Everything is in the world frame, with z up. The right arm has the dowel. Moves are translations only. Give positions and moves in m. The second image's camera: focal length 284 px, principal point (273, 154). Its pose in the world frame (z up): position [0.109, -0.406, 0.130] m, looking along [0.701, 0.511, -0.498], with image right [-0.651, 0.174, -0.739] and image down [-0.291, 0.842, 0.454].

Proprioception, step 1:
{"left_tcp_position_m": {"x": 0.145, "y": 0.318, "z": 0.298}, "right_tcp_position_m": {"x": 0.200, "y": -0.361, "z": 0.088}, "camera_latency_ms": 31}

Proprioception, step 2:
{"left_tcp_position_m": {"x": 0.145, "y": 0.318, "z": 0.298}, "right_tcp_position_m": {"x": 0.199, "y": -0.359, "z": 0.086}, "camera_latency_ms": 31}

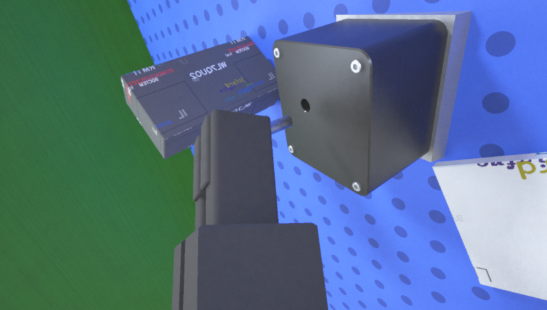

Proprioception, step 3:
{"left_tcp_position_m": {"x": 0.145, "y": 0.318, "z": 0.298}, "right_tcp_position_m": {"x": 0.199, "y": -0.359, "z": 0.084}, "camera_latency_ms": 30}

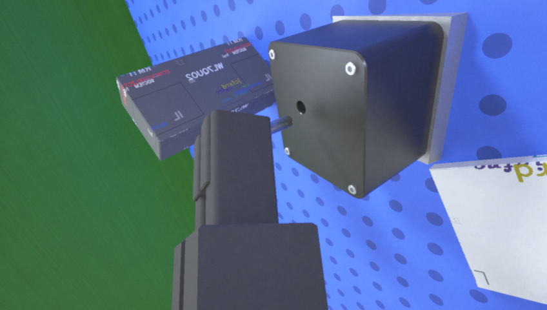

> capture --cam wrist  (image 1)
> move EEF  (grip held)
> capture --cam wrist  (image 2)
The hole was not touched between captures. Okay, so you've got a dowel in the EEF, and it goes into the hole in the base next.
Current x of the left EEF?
0.145 m
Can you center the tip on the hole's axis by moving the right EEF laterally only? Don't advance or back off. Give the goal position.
{"x": 0.202, "y": -0.361, "z": 0.084}
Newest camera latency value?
30 ms
